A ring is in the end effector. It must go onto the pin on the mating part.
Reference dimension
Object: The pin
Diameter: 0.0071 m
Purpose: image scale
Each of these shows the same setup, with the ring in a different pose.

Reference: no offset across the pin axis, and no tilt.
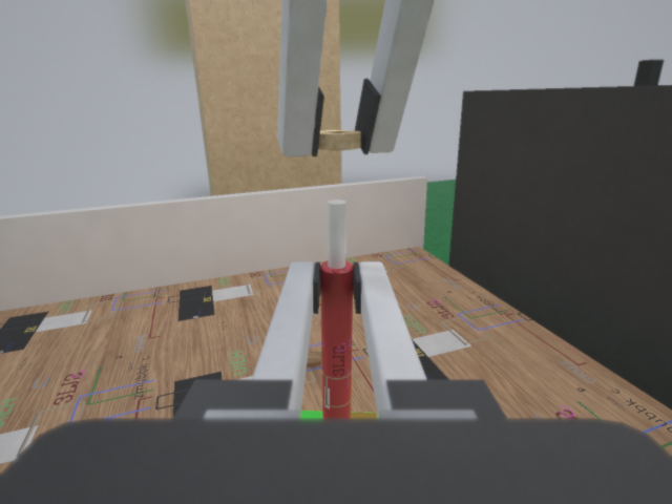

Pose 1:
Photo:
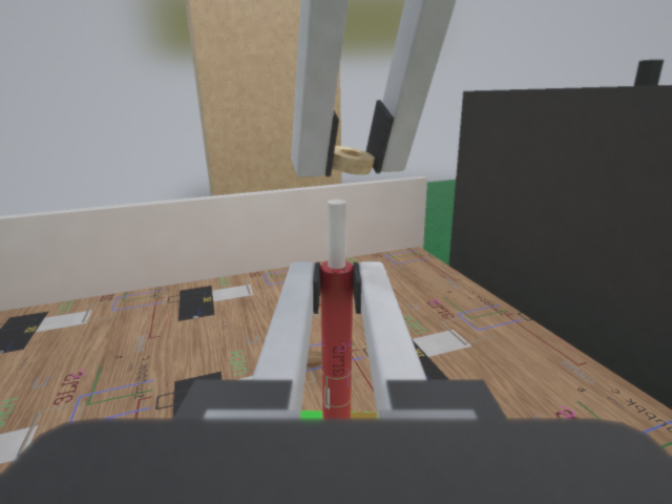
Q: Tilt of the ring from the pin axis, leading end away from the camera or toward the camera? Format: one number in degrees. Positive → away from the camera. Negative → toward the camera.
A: 6
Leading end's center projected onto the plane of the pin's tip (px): (347, 201)

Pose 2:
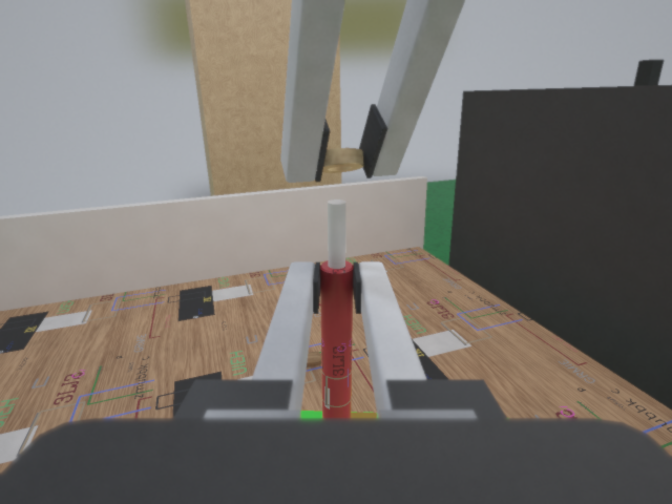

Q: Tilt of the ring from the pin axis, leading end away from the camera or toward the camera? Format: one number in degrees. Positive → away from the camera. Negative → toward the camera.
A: -20
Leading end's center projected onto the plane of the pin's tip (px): (339, 204)

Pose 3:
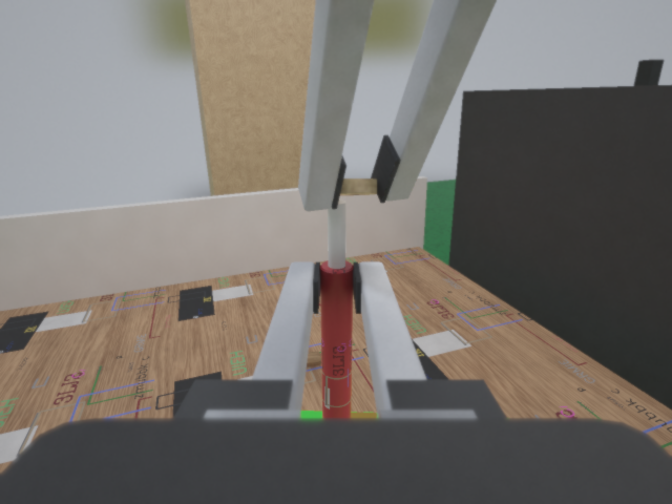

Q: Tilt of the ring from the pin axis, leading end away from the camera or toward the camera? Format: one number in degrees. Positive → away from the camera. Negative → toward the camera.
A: -16
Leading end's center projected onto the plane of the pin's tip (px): (353, 201)

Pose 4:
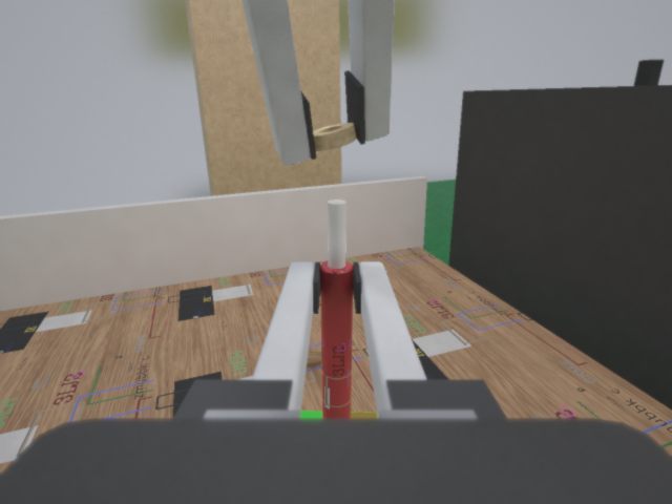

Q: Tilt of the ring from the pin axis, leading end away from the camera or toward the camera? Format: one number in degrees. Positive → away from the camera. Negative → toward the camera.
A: 5
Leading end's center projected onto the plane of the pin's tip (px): (333, 199)

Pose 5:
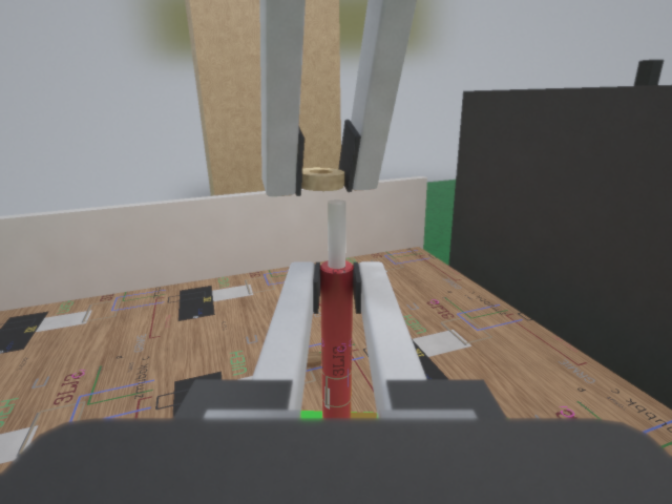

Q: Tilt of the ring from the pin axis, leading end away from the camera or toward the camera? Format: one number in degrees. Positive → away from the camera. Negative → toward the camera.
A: 0
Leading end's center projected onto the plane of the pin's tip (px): (320, 203)

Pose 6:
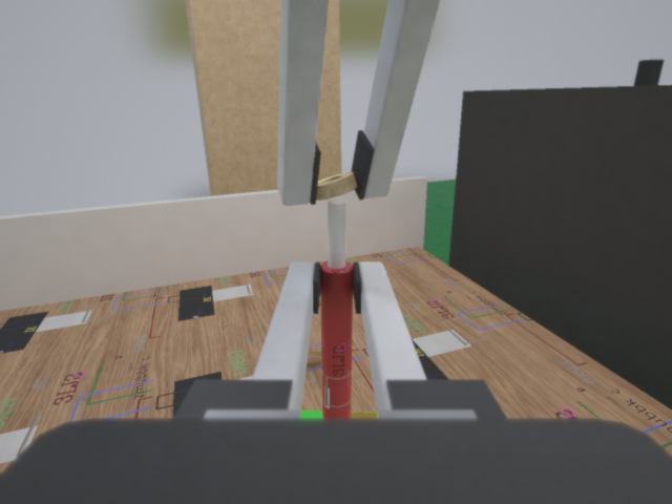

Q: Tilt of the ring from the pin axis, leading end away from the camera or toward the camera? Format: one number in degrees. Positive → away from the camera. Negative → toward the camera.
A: -3
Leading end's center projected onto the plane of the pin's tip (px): (335, 200)

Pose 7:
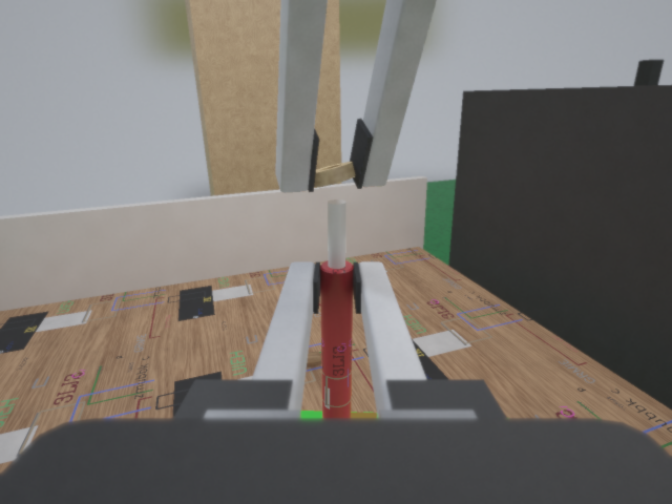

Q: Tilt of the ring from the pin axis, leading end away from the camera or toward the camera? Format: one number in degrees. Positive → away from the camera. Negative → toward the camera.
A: -5
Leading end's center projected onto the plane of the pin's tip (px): (333, 199)
